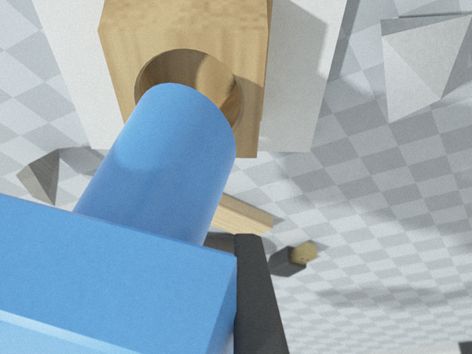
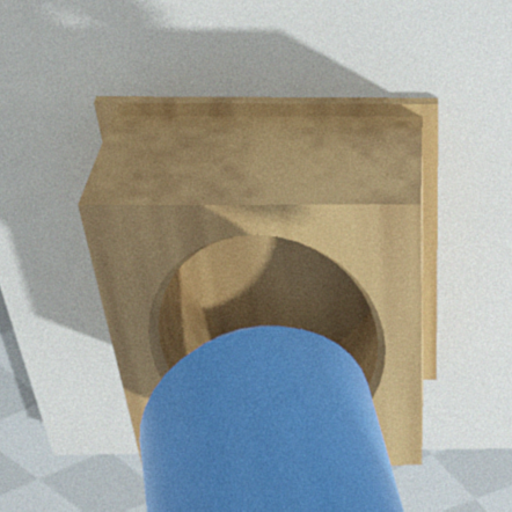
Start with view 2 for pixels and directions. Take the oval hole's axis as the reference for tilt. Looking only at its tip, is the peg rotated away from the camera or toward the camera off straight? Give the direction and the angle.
Toward the camera, 1.5°
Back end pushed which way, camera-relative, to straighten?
Toward the camera.
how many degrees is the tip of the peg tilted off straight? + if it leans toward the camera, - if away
+1.5°
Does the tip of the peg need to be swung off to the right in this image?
Yes.
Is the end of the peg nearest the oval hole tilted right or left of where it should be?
left
